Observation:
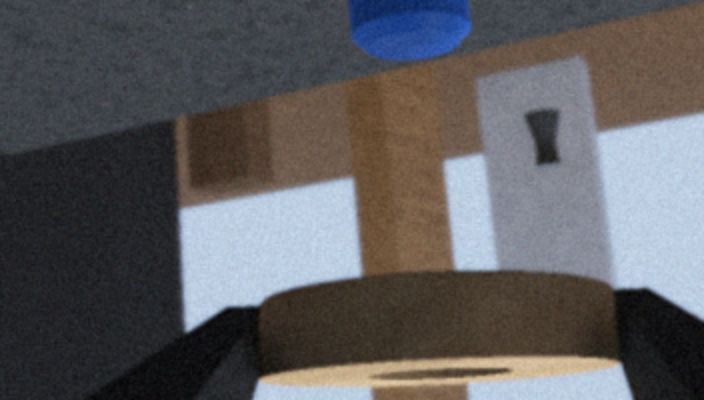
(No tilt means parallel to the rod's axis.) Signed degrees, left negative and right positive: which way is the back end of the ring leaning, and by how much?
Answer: -3.7°

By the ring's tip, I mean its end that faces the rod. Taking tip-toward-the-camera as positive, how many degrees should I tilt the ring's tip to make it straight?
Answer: 4.8 degrees

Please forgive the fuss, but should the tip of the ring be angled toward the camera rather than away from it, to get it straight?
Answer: Yes

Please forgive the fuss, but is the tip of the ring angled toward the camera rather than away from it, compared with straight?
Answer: No
